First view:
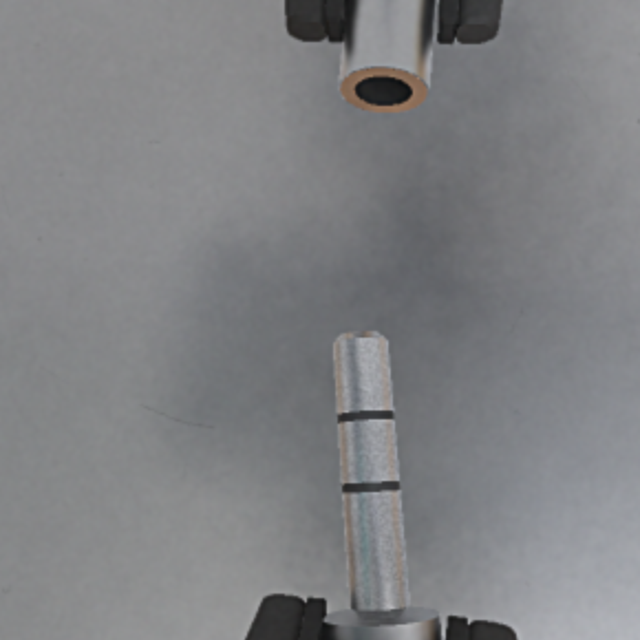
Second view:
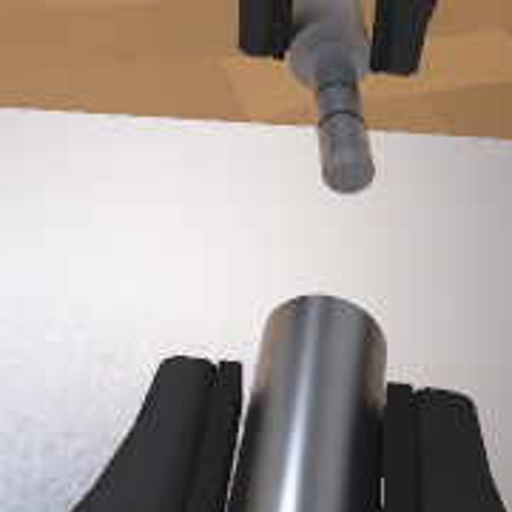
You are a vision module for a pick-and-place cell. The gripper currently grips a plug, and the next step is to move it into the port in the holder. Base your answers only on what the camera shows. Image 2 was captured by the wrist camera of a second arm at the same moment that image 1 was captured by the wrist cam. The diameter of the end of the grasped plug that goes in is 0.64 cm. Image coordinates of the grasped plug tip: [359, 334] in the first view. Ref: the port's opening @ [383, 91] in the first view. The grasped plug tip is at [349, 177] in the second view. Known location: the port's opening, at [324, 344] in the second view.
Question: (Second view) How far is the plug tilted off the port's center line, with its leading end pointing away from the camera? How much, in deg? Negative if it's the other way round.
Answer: -1
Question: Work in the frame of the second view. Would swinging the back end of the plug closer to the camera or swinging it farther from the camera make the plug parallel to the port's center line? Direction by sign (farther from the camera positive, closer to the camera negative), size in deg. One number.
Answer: -1
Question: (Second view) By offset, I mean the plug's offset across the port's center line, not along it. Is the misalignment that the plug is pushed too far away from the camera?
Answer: Yes
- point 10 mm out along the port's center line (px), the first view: [376, 166]
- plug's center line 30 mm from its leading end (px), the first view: [380, 615]
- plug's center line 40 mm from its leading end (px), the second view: [325, 27]
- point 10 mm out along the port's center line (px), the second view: [333, 268]
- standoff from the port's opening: 29.7 mm
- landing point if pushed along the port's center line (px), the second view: [327, 370]
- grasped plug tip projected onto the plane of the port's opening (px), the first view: [379, 103]
